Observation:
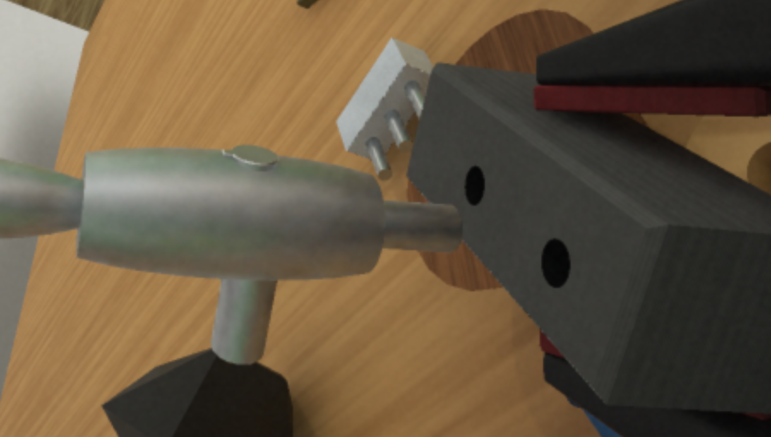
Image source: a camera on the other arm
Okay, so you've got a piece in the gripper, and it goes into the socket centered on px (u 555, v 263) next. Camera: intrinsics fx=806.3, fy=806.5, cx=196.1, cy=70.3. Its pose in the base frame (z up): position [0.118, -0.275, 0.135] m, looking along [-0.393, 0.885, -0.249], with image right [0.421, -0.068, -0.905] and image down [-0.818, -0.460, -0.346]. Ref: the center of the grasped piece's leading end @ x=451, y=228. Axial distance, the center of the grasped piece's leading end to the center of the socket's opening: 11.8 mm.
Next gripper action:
Move the piece 2.0 mm toward the bottom of the picture and 5.1 mm away from the viewer. Then slide it straight in.
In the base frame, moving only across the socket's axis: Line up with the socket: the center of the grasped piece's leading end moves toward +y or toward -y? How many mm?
+y, 2.9 mm
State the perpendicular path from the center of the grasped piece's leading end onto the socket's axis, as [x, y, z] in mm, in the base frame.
[-4.5, 2.9, -1.2]
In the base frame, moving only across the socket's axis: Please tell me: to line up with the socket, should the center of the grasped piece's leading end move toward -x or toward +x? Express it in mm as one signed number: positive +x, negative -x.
-4.5
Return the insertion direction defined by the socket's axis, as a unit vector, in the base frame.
[0.26, 0.02, -0.96]
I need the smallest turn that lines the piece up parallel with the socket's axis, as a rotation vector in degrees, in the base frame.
[-1, 1, 0]
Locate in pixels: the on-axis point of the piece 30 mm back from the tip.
x=42, y=201
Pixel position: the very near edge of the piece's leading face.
x=463, y=229
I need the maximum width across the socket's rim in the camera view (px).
50 px
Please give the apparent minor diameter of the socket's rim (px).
29 px
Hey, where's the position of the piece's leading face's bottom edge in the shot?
x=451, y=252
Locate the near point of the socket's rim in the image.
x=570, y=264
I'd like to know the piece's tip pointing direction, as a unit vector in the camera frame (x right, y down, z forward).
[0.98, 0.09, 0.17]
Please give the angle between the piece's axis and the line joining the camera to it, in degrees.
62°
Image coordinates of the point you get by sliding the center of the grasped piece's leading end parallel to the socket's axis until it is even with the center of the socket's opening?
x=595, y=241
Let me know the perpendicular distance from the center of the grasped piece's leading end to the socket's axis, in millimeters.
5.5 mm
